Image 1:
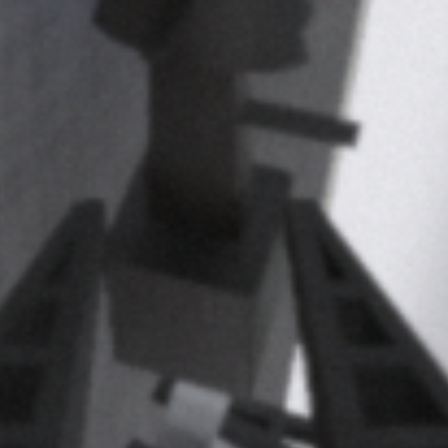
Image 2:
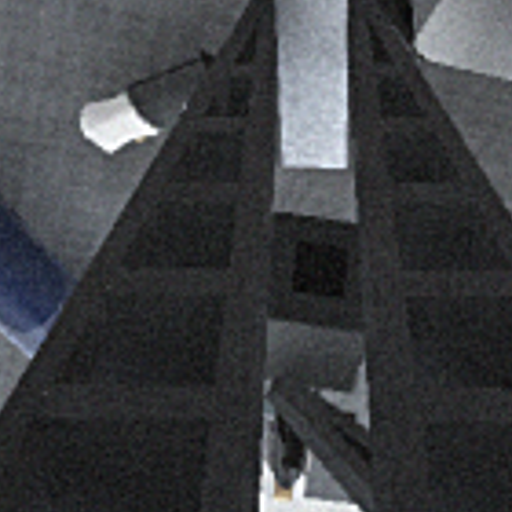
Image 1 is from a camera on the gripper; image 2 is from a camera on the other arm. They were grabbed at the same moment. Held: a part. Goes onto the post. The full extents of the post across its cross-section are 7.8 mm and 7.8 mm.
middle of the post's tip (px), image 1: (196, 407)
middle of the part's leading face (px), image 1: (200, 321)
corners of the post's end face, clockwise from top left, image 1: (181, 372), (231, 393), (213, 443), (161, 421)
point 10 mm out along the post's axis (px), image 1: (204, 384)
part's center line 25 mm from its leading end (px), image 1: (199, 197)
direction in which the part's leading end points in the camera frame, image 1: [0.04, 0.69, 0.72]
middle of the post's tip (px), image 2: (315, 143)
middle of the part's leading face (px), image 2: (320, 269)
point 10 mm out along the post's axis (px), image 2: (316, 193)
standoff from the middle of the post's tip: 30 mm
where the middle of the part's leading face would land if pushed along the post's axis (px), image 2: (317, 126)
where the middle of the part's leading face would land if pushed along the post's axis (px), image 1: (178, 400)
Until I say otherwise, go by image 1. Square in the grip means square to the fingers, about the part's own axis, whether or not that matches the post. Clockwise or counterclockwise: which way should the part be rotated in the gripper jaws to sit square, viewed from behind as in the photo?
Counterclockwise
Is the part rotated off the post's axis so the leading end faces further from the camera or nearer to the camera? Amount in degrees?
7° nearer
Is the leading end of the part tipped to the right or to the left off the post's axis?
right
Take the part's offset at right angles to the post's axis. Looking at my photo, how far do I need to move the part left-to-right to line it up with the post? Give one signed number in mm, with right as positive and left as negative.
+3 mm
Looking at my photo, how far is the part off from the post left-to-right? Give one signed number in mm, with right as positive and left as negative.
-3 mm
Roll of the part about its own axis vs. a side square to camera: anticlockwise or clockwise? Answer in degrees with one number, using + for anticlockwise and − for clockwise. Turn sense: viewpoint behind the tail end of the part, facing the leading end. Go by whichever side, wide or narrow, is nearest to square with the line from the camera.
-17
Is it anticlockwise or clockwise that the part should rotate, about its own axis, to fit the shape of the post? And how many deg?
3° clockwise
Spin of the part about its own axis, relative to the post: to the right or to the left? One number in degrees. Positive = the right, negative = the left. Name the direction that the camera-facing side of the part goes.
+3
